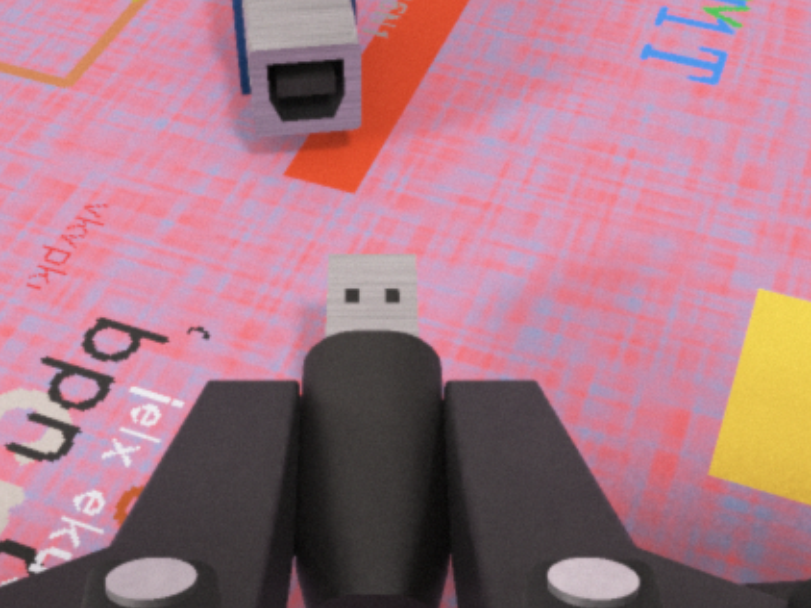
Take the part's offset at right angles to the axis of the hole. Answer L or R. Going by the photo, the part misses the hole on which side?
R

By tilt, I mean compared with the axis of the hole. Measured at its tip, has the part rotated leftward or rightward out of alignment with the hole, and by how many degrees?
Rightward, 7.1°

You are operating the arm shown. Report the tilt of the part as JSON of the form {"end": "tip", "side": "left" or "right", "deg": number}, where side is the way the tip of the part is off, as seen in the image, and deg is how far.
{"end": "tip", "side": "right", "deg": 7.1}

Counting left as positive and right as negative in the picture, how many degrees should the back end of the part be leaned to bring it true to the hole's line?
-7.1°

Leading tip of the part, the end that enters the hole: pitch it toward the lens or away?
Toward the lens

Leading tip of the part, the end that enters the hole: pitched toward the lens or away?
Away
